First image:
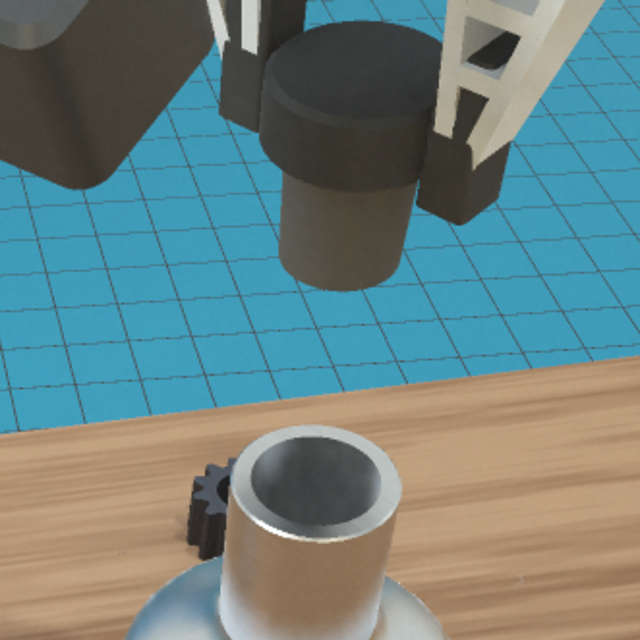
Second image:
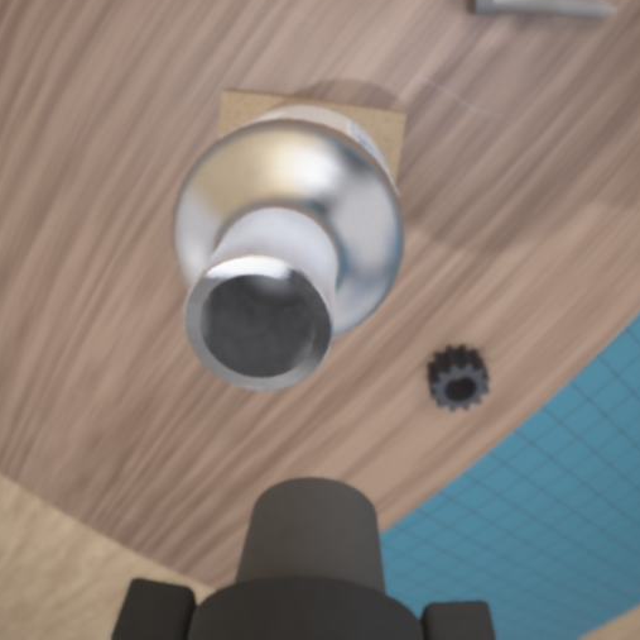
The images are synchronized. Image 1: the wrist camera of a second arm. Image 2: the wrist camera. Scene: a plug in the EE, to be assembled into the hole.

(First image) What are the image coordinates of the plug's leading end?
(339, 254)

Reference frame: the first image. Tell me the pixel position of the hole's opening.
(315, 480)

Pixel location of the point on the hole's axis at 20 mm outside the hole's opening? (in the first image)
(329, 381)

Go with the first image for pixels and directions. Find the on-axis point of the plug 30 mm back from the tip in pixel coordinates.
(364, 71)

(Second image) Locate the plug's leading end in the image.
(314, 521)

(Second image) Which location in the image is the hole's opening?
(256, 328)

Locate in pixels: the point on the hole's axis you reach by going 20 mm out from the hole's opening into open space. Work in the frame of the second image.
(235, 394)

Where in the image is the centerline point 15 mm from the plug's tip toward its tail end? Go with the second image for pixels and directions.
(308, 605)

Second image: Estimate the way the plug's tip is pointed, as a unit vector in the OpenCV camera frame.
[0.02, -0.35, 0.94]

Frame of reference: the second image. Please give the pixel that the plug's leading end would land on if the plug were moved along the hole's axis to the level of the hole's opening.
(321, 411)

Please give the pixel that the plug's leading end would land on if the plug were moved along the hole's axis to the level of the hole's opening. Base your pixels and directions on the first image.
(320, 393)

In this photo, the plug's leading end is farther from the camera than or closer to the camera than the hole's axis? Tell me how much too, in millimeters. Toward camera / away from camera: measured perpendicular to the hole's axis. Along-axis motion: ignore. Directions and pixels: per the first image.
Farther, 20.6 mm

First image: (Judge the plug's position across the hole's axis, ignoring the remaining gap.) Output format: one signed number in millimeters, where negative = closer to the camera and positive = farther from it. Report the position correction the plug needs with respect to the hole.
-20.6

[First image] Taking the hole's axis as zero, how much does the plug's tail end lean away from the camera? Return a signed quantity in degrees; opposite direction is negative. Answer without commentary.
0
